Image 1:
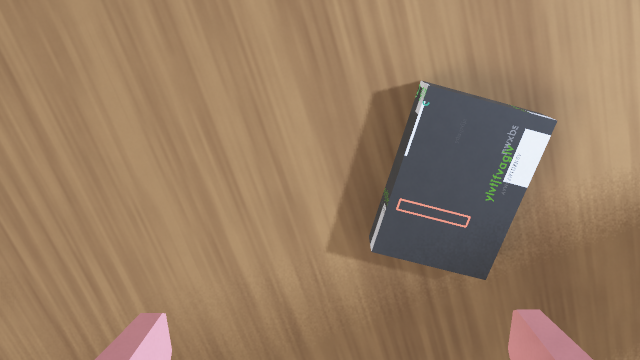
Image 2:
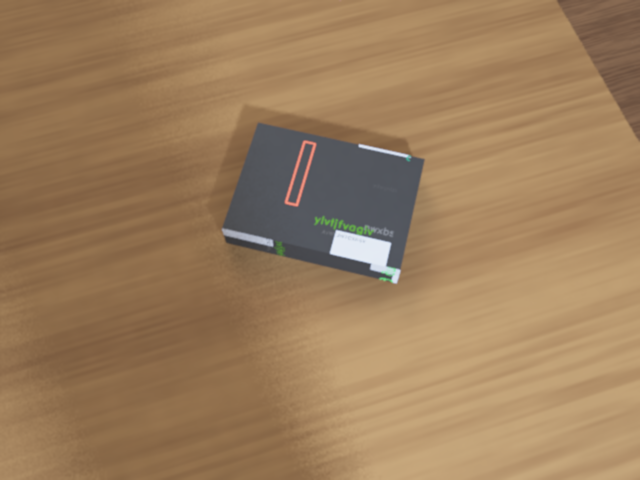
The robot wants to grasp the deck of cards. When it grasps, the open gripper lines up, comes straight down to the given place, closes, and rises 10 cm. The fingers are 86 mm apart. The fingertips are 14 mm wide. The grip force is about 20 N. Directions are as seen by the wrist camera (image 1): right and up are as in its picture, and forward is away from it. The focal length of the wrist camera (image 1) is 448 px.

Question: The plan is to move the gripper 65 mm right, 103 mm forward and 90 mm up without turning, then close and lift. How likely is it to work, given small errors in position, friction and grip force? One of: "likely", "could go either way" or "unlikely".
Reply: unlikely

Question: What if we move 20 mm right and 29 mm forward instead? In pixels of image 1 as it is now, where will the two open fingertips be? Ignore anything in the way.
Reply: [262, 301] and [534, 298]

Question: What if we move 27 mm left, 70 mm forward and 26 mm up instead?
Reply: [160, 211] and [369, 207]
